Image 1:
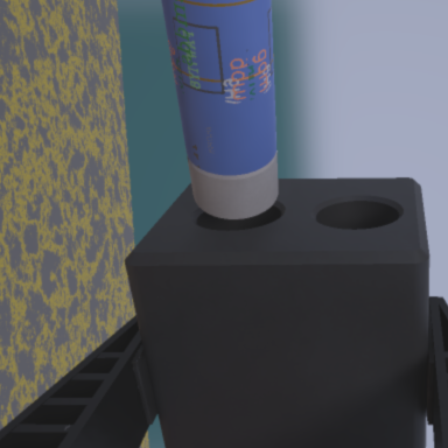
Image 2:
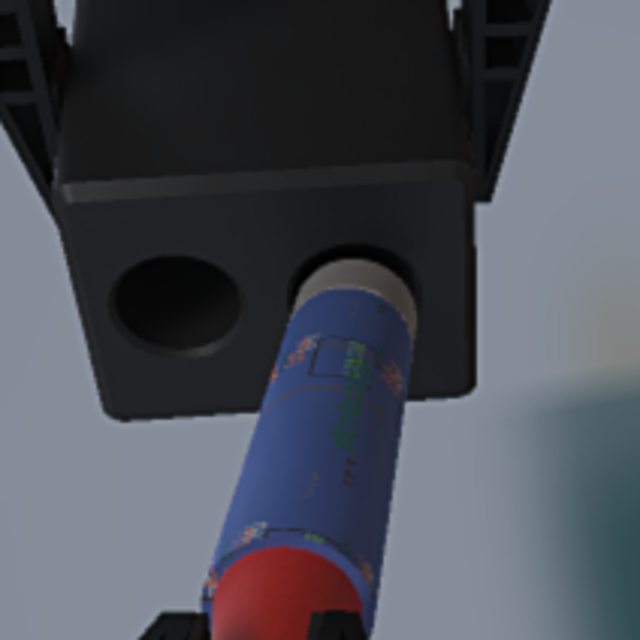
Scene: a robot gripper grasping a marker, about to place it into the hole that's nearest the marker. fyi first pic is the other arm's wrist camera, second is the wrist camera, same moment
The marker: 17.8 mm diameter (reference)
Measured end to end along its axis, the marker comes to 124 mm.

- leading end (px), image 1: [236, 194]
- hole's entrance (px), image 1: [239, 212]
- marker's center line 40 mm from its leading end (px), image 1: [218, 15]
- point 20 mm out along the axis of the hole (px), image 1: [227, 121]
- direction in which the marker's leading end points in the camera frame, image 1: [-0.09, 0.68, 0.72]
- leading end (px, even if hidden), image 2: [356, 314]
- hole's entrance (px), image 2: [354, 296]
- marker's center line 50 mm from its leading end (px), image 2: [320, 468]
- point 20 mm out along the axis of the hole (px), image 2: [361, 390]
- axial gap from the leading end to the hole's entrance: 4.1 mm
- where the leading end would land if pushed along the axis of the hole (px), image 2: [354, 296]
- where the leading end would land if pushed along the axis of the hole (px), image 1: [238, 212]

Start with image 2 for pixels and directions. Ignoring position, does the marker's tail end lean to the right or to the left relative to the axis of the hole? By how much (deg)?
left, 6.4 degrees

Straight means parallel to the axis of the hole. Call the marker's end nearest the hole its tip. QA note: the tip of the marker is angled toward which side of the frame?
Right

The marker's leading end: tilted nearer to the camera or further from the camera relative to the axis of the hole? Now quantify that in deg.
further, 20.3 degrees

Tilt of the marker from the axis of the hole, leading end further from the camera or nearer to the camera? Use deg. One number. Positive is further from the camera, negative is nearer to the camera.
20.3

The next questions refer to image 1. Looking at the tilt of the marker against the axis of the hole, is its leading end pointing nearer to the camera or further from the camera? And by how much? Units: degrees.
further, 21.2 degrees
